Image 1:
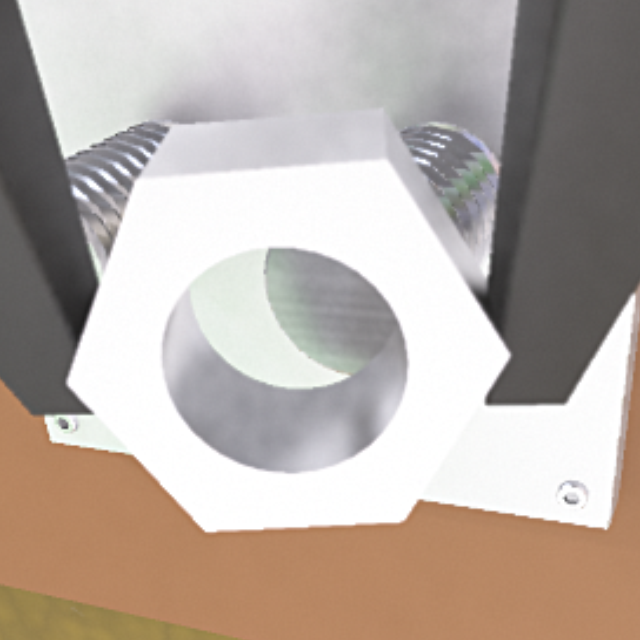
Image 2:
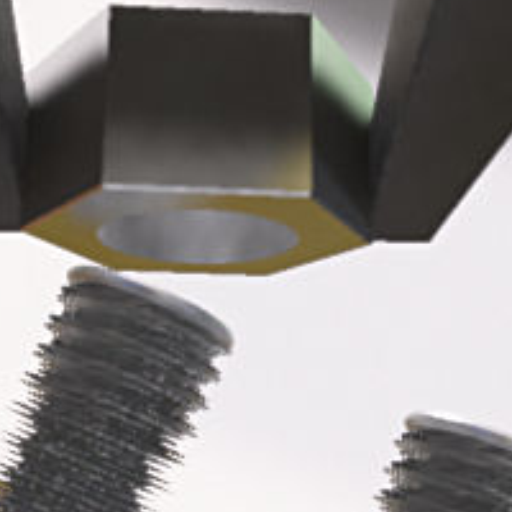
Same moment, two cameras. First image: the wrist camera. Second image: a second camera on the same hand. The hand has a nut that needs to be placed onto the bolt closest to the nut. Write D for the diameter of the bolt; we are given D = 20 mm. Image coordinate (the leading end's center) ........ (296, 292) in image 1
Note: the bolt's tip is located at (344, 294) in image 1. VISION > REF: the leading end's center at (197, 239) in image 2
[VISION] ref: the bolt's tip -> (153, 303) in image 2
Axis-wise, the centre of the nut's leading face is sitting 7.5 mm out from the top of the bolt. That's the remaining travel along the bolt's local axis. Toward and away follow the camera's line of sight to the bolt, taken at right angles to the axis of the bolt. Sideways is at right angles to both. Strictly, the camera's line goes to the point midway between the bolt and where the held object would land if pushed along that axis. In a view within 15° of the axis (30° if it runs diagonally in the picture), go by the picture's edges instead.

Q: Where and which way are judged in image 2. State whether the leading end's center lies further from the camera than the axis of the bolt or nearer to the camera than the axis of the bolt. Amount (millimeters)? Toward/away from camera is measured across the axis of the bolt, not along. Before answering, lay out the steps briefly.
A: Image 2: leading end at (197, 239), bolt at (153, 303)
Image 1: leading end at (296, 292), bolt at (344, 294)
Let g be the gap along the axis, d the offset away from image 2's camera, and s the offset to the right in image 2
s ≈ 1.7 mm
In image 2 it looks 7.9 mm out along the axis: 0.98 g - 0.19 d = 7.9
In image 1 it looks -3.5 mm across the axis (right is positive): 0.76 d - 0.65 s = -3.5
Solving: g = 7.5 mm, d = -3.2 mm
So: 3.2 mm nearer
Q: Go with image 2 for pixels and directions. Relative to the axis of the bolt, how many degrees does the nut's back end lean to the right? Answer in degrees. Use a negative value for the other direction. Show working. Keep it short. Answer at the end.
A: Leading end at (197, 239)
10 mm back along its center line: (199, 146)
If it were straight, that would be at (233, 153)
The difference has a component of 34.2 px to the left
At about 9.54 px/mm, that's 34.2 / 9.54 = 3.6 mm
Its back end leans asin(3.6 / 10) = 21° that way, so its leading end points to the right
So: -21
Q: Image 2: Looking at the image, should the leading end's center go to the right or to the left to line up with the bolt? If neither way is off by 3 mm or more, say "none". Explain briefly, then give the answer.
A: Leading end at (197, 239), bolt at (153, 303)
Gap along the axis ≈ 7.5 mm
Pushed straight on, it lands at (170, 304)
Its miss has a component of 15.9 px to the right
Scale that way ≈ 9.57 px/mm
Offset = 15.9 / 9.57 = 1.7 mm
So: none
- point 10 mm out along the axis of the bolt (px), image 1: (306, 333)
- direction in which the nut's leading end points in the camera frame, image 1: [0.03, -0.61, 0.80]
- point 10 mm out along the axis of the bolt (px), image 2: (189, 218)
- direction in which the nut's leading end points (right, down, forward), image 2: [-0.02, 0.99, -0.10]
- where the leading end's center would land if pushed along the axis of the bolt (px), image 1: (326, 264)
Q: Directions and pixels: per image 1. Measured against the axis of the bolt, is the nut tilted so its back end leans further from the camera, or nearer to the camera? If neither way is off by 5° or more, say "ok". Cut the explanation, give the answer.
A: nearer
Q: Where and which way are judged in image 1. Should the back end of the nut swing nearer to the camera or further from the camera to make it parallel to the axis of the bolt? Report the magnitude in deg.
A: 16° further
